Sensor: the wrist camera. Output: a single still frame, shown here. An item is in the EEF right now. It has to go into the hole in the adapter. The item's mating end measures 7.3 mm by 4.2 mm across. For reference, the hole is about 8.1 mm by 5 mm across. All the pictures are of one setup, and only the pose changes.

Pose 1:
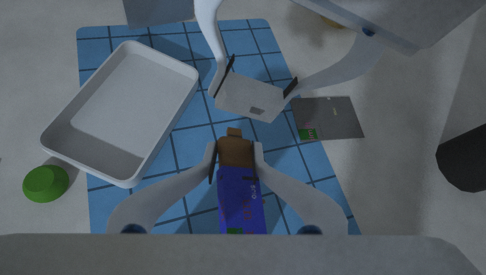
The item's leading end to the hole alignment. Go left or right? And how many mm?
Right, 12 mm
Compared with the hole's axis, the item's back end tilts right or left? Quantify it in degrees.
Right, 6.4°
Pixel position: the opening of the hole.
x=256, y=111

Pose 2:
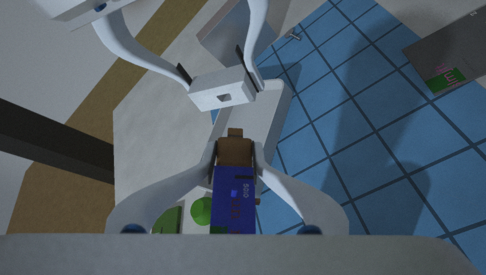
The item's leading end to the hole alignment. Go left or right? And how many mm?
Left, 9 mm
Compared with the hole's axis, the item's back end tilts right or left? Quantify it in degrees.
Right, 8.0°
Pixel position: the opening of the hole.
x=224, y=97

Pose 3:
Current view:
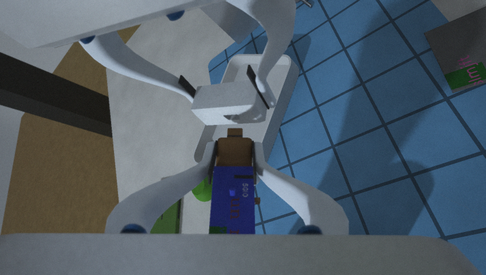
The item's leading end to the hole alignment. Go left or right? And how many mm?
Left, 3 mm
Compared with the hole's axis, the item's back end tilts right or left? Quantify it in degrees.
Right, 7.5°
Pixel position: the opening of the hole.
x=232, y=117

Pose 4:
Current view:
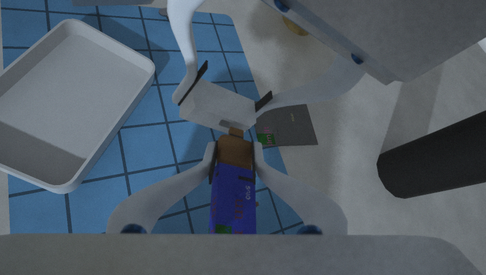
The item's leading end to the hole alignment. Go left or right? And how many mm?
Left, 4 mm
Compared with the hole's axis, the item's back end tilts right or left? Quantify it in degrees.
Left, 3.1°
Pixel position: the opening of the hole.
x=226, y=124

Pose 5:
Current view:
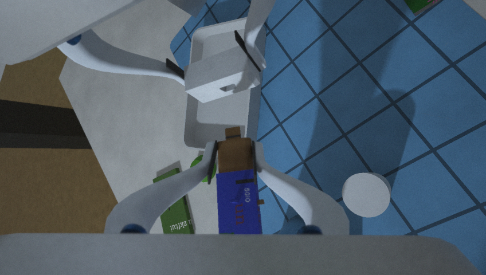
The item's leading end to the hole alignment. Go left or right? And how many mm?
0 mm
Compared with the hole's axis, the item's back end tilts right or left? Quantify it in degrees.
Left, 2.2°
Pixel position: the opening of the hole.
x=228, y=88

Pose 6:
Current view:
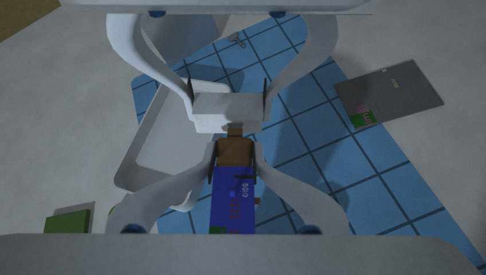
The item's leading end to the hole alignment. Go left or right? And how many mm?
0 mm
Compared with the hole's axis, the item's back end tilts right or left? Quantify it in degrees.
0.0°
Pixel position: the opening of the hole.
x=235, y=125

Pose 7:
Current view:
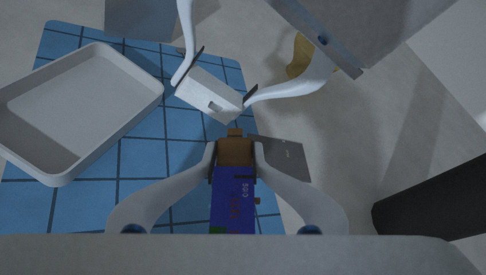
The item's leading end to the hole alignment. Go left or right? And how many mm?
Left, 12 mm
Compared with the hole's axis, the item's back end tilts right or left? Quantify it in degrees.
Right, 3.8°
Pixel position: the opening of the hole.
x=214, y=107

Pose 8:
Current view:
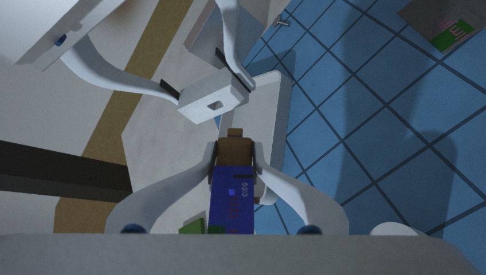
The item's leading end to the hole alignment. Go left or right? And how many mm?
Left, 10 mm
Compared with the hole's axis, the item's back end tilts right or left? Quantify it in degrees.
Left, 0.7°
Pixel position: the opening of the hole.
x=215, y=105
